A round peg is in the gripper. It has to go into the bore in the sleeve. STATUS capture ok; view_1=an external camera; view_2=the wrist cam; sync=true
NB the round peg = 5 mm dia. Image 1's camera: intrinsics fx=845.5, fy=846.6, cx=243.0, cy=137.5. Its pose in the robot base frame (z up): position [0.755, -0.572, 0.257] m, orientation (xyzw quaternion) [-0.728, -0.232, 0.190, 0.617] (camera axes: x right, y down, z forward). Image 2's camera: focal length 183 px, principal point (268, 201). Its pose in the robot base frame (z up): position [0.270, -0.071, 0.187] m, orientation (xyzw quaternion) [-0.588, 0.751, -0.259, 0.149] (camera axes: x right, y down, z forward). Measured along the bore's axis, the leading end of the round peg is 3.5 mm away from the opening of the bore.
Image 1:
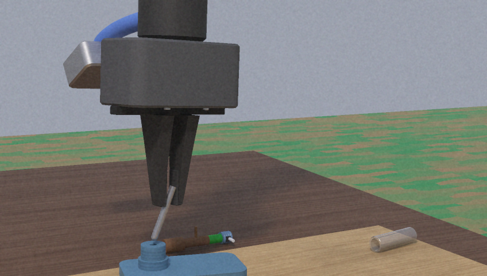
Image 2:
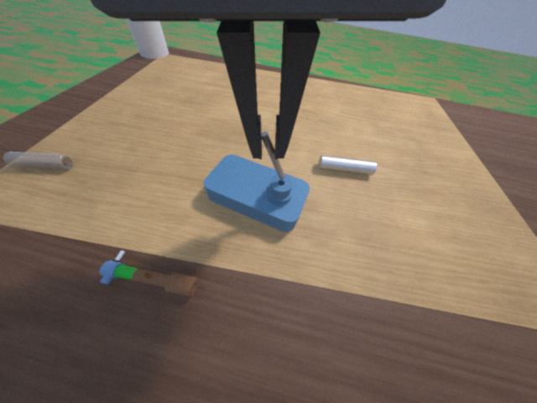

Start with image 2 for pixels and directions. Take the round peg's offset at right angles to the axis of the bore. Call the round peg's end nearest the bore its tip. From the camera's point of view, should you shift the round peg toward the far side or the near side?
The near side
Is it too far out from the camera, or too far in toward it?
Too far out from the camera, 1.6 mm.
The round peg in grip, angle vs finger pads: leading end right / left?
Right
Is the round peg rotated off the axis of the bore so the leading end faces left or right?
Right
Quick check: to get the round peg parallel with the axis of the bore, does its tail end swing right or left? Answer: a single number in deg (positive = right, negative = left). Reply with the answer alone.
24.0
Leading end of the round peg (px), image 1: (153, 240)
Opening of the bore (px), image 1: (153, 244)
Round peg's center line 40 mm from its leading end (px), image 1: (172, 189)
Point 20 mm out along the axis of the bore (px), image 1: (152, 217)
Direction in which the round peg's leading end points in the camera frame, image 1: [-0.34, 0.94, -0.08]
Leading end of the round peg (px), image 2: (282, 178)
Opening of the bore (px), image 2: (281, 182)
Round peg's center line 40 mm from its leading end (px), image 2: (265, 136)
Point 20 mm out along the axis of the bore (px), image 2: (285, 164)
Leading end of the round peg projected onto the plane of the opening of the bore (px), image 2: (282, 181)
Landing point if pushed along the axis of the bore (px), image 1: (153, 244)
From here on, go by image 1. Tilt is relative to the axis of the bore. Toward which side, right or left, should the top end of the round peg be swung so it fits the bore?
left
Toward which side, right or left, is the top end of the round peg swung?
right
